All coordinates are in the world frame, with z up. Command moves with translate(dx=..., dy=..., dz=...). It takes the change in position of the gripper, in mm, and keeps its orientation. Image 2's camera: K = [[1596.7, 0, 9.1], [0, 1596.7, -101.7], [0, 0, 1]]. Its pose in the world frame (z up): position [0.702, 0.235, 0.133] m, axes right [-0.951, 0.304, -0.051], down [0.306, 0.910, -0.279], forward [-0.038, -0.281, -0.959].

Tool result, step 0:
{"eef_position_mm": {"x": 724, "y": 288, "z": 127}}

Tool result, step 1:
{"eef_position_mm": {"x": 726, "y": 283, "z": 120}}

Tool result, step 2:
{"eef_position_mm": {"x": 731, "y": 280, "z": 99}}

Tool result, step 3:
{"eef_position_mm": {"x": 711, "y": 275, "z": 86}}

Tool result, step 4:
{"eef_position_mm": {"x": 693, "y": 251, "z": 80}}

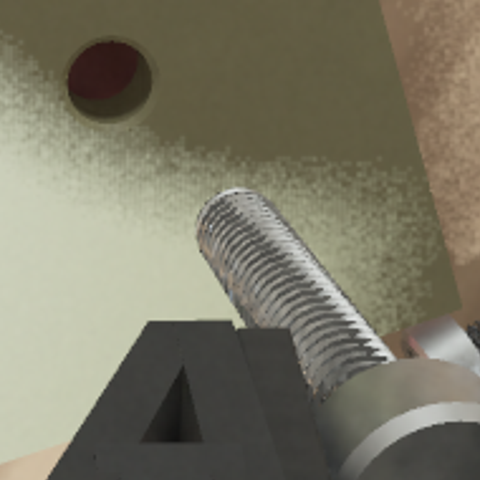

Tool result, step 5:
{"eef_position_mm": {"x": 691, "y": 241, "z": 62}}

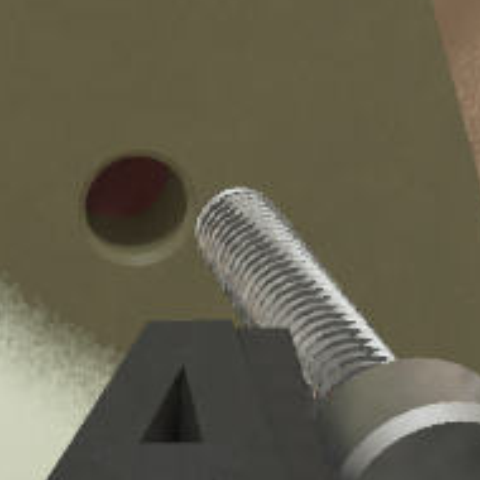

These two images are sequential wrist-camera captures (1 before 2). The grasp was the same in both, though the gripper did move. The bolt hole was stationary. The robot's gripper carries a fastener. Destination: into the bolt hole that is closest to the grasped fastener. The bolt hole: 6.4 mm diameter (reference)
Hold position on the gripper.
translate(dx=0, dy=0, dz=0)
